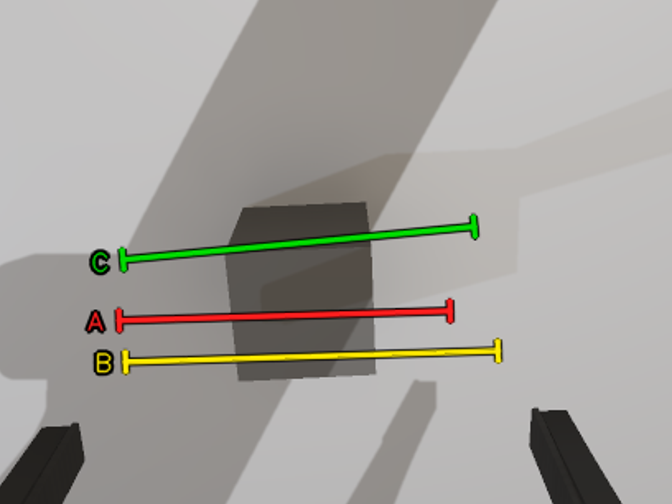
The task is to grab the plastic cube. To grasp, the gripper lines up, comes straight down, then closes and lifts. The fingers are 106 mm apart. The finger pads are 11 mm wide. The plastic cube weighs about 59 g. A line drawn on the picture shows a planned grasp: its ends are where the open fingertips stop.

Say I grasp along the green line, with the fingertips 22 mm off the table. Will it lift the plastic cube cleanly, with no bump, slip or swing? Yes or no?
Yes
